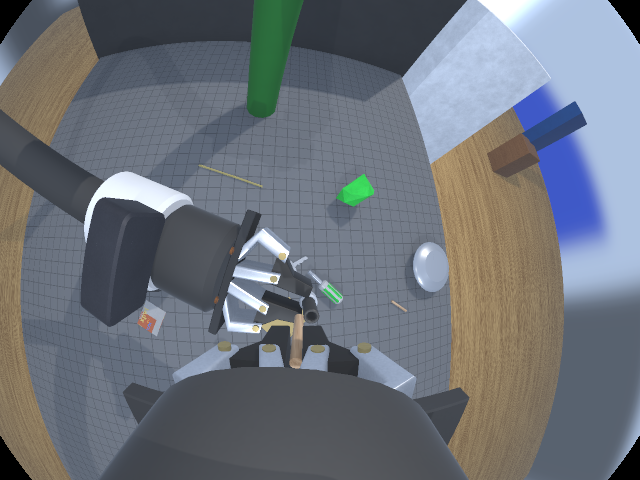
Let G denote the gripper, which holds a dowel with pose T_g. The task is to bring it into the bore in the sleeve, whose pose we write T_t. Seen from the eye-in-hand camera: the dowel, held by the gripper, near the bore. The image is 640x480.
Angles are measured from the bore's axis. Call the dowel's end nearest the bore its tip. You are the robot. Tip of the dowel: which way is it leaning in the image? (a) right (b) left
a
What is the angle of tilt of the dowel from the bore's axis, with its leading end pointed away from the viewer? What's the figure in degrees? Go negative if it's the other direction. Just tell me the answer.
+1
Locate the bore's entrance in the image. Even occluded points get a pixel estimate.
(311, 316)
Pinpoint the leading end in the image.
(299, 318)
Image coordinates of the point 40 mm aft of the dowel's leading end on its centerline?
(296, 355)
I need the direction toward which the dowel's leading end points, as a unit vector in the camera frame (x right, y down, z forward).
[-0.06, -0.07, 1.00]
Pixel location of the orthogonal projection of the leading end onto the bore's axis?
(311, 317)
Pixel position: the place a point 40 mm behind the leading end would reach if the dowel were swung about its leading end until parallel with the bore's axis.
(302, 355)
